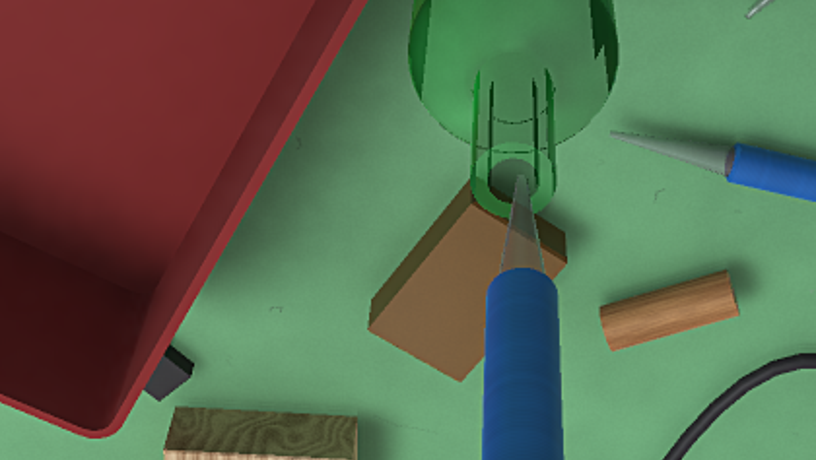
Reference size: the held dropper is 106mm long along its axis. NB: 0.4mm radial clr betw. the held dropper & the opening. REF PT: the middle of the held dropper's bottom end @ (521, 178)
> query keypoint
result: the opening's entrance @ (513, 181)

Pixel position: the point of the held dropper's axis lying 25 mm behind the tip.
(522, 266)
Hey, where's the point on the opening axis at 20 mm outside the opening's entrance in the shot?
(513, 248)
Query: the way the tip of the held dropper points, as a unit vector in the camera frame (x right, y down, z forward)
[-0.01, -0.64, 0.77]
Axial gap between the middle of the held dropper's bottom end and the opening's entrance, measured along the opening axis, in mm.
3.8 mm
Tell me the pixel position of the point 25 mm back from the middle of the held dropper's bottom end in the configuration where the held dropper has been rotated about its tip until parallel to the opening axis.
(522, 265)
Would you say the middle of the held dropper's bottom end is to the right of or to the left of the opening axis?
Right
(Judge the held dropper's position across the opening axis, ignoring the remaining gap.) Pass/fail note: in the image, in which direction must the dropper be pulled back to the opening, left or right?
Left
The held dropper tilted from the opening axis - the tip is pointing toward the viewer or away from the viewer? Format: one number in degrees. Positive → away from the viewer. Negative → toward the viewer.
-1
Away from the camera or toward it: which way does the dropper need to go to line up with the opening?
away
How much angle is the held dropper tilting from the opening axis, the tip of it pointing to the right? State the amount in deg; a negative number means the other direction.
0
